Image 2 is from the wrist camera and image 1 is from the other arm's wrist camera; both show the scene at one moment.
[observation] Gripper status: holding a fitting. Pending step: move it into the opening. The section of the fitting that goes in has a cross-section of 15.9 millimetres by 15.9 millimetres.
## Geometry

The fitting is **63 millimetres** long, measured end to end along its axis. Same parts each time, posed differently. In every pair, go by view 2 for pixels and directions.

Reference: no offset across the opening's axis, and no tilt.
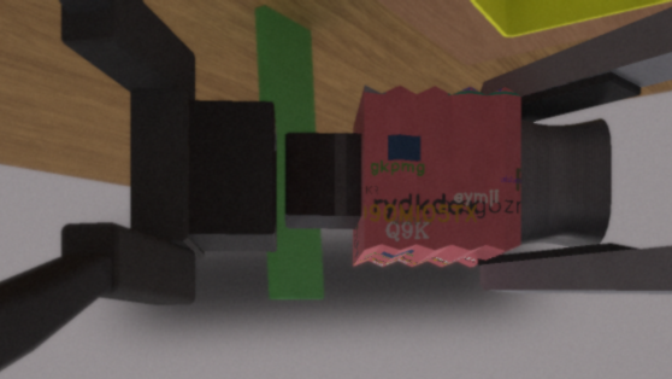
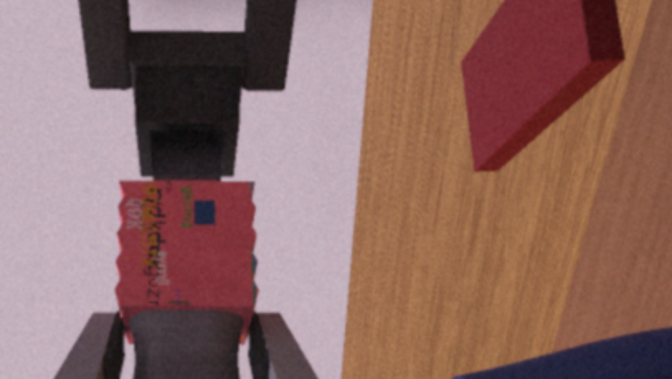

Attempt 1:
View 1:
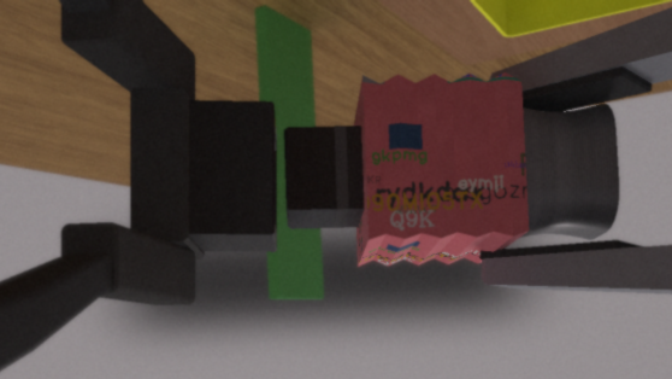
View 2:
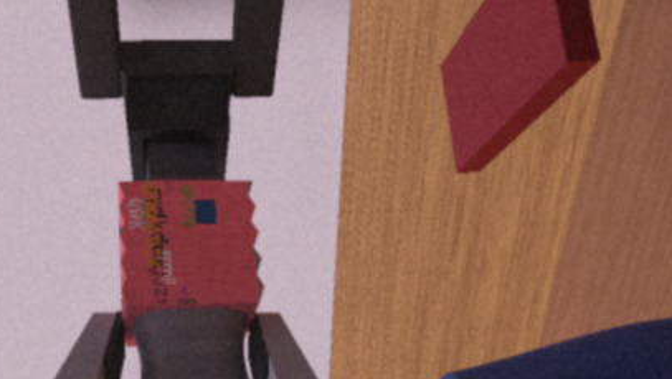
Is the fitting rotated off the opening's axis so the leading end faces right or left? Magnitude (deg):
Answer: 2° left
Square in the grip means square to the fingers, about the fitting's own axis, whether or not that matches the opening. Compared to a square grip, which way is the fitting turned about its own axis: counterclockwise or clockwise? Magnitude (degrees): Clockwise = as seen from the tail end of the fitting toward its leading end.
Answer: 4° clockwise
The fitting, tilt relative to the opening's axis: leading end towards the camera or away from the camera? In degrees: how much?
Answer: 1° away
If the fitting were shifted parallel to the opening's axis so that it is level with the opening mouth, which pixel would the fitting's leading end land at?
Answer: [178, 153]

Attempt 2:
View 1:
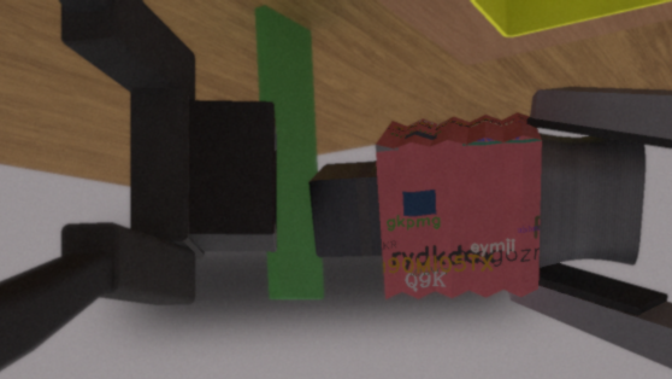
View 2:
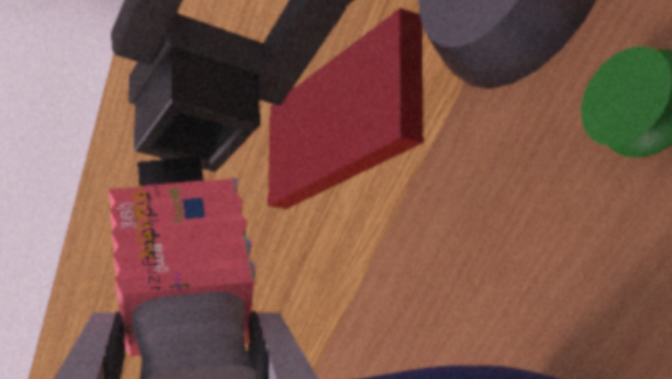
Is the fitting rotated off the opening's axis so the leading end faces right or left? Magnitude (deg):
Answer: 6° left
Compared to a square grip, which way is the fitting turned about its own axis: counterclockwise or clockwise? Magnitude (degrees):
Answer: 1° counterclockwise
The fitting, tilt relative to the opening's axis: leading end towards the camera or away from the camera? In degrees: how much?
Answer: 13° away
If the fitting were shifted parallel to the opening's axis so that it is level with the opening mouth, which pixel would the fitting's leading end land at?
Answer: [169, 150]

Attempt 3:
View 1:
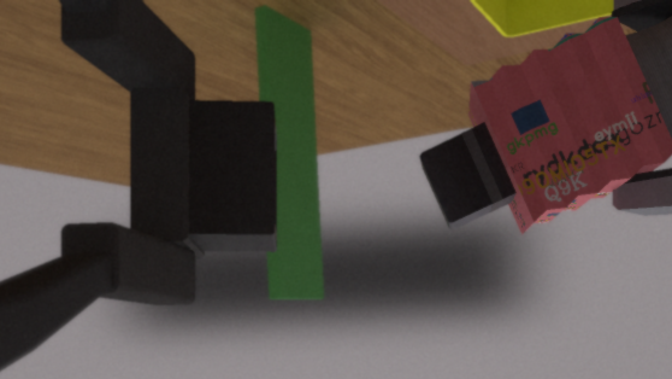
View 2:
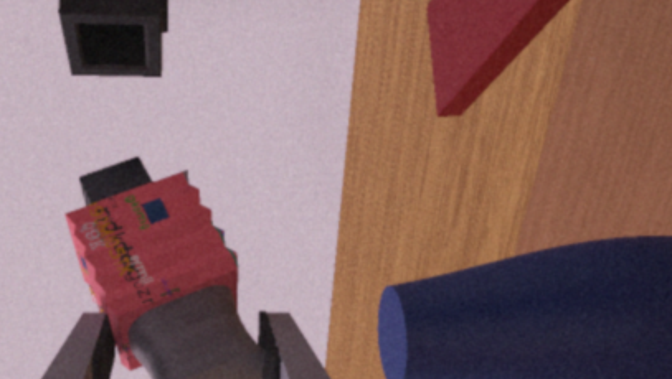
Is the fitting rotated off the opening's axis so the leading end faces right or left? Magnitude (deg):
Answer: 22° left
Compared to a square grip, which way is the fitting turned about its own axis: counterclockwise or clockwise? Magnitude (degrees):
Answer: 3° counterclockwise
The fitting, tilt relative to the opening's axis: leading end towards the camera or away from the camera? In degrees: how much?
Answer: 16° away
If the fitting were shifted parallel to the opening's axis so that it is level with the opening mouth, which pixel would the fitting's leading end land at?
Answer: [116, 73]

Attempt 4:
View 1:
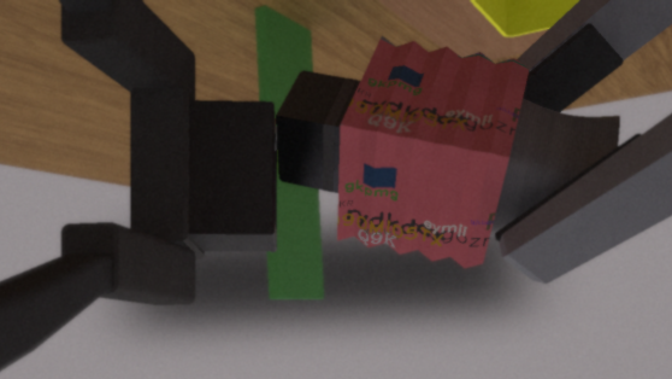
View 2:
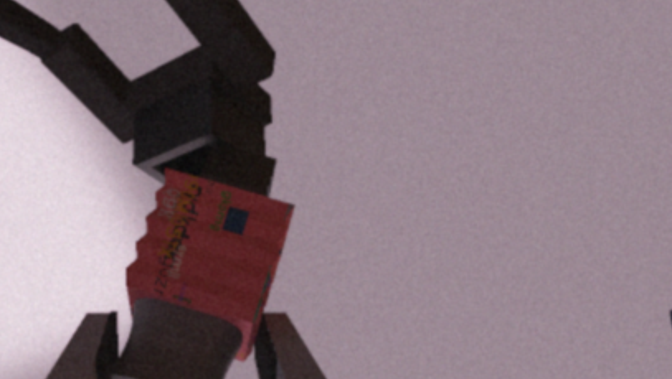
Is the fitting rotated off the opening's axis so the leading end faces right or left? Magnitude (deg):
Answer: 18° right
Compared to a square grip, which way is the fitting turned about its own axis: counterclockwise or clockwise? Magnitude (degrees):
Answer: 0°
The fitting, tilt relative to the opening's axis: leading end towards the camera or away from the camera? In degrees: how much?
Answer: 2° away
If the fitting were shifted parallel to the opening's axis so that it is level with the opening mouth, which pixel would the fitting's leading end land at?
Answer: [242, 158]

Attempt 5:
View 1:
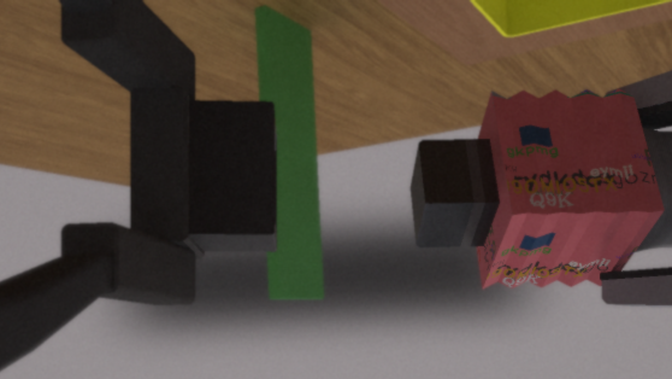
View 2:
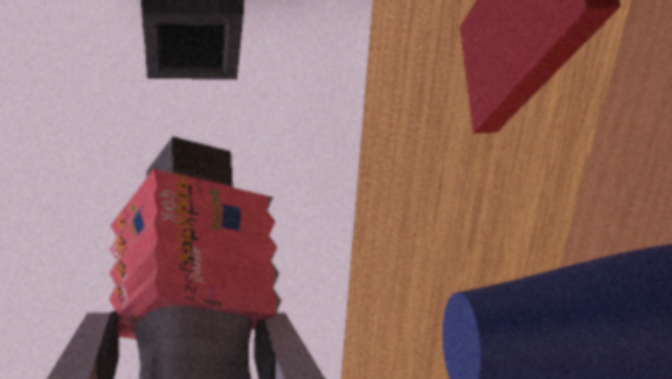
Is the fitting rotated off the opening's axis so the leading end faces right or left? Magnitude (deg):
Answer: 2° left
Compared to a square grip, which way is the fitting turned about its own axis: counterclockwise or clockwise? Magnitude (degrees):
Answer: 25° clockwise
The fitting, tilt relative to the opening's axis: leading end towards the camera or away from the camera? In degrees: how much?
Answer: 1° away
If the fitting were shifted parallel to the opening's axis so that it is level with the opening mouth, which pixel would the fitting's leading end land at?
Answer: [188, 63]
